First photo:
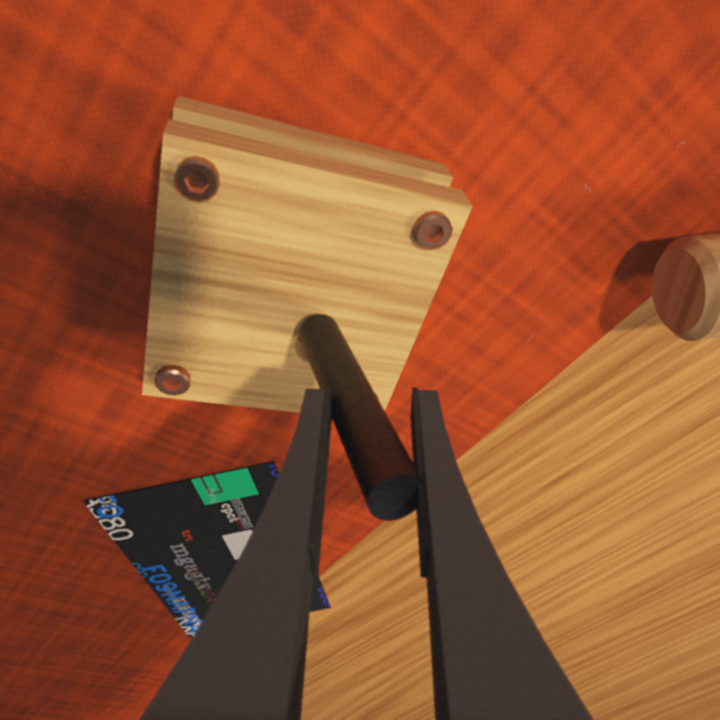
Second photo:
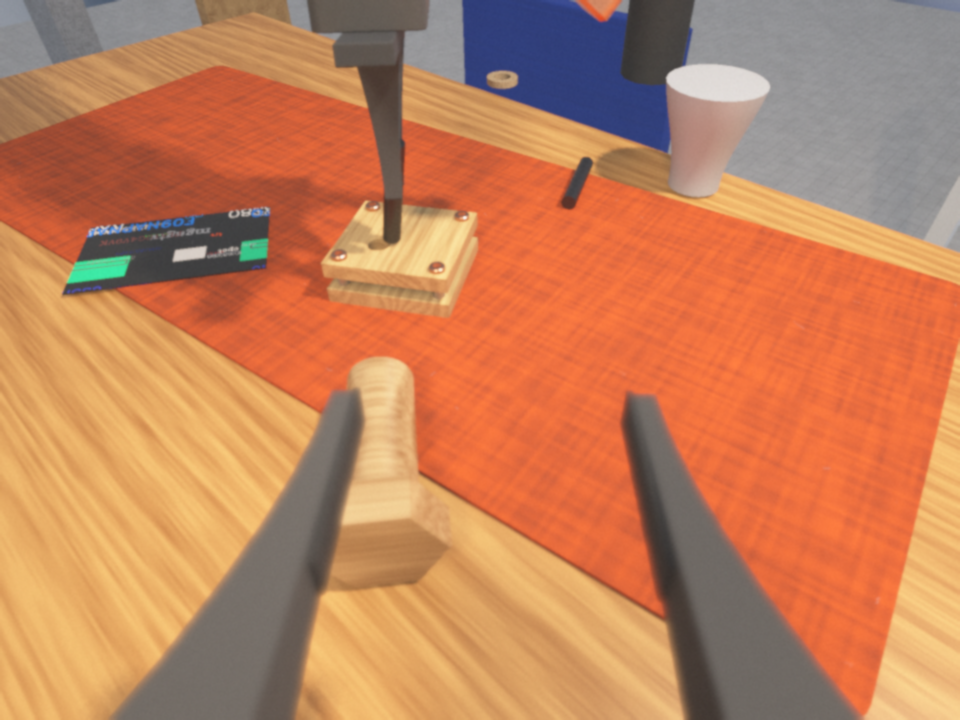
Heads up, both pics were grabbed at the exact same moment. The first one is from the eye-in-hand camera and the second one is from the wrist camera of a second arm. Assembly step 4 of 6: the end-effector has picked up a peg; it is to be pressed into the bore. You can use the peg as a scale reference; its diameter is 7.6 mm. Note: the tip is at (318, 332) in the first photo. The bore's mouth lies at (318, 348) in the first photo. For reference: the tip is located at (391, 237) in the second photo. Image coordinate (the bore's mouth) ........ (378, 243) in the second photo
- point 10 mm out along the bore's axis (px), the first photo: (322, 382)
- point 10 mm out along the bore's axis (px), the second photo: (375, 222)
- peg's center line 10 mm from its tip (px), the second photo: (392, 218)
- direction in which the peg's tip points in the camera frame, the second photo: [-0.14, 0.61, 0.78]
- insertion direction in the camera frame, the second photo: [0.02, 0.72, 0.69]
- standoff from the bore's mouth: 2 mm
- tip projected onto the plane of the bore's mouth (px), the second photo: (392, 242)
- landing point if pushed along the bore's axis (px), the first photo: (317, 324)
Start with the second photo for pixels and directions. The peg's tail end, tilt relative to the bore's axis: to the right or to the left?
right
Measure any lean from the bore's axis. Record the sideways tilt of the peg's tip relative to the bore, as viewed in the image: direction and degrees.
Left, 7°
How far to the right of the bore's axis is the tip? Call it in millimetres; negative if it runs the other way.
6
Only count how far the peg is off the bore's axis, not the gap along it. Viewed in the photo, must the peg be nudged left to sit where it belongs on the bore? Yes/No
Yes
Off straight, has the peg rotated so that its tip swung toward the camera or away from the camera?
Away from the camera
